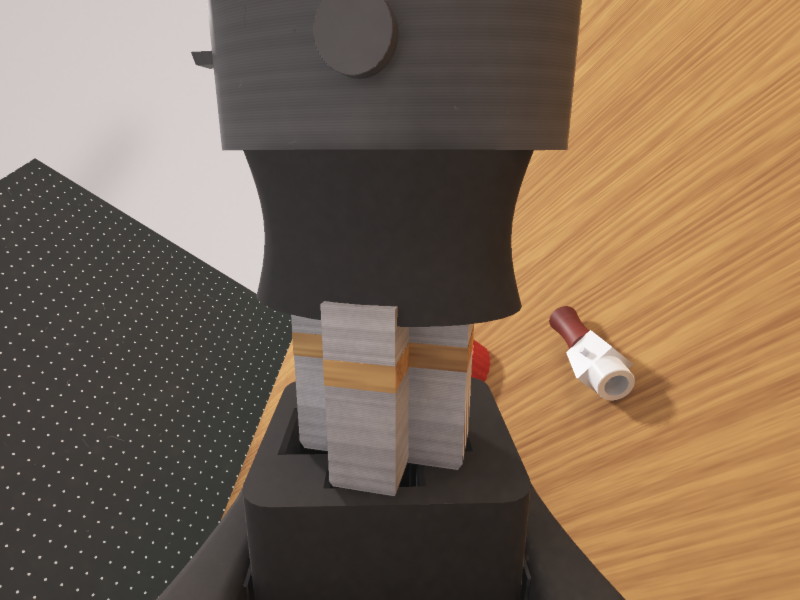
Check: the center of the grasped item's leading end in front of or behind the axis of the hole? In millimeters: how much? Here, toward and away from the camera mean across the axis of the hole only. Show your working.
Leading end at (386, 442), hole at (376, 428)
Gap along the axis ≈ 0.2 mm
Pushed straight in, it lands at (386, 442)
Its miss has a component of 14.9 px toward the viewer
Scale that way ≈ 2.74 px/mm
Offset = 14.9 / 2.74 = 5.4 mm
=> In front, 5.4 mm
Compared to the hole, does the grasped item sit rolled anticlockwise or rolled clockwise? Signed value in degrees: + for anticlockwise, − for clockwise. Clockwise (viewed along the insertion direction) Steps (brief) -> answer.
Across its leading end, its midline runs from (315, 432) to (461, 452)
Matched to the hole, that would run from (310, 443) to (460, 440)
So it's rolled about 15° clockwise
=> -15
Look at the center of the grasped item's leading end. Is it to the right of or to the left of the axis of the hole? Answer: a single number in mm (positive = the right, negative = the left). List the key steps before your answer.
Leading end at (386, 442), hole at (376, 428)
Gap along the axis ≈ 0.2 mm
Pushed straight in, it lands at (386, 442)
Its miss has a component of 9.3 px to the right
Scale that way ≈ 4.91 px/mm
Offset = 9.3 / 4.91 = 1.9 mm
=> 1.9
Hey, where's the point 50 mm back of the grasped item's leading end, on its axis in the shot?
(383, 183)
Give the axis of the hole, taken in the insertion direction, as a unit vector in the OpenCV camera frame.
[0.00, 0.96, 0.29]
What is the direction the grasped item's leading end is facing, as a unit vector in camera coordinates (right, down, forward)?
[0.00, 0.96, 0.29]
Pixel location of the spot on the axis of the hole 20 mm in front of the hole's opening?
(375, 338)
